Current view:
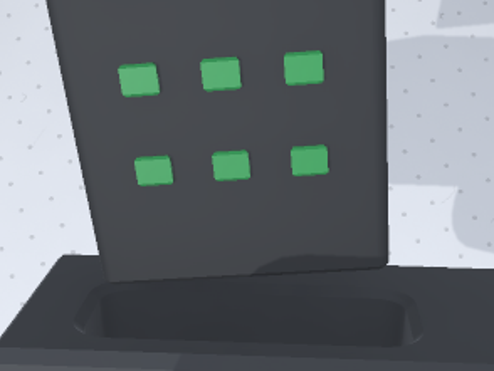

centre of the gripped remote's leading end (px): [248, 262]
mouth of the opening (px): [250, 310]
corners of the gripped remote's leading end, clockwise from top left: [124, 257], [380, 242], [384, 269], [107, 284]
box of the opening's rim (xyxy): [84, 282, 412, 342]
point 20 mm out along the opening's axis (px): [250, 181]
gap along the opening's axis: 5.4 mm
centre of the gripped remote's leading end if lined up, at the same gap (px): [250, 278]
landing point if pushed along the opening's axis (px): [248, 294]
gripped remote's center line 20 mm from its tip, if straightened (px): [247, 132]
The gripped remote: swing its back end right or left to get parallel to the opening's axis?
right
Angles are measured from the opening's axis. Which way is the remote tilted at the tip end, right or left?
Right
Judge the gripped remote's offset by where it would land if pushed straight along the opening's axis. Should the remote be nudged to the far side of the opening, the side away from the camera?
No
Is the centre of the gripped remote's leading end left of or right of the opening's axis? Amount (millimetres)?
left, 0.4 mm
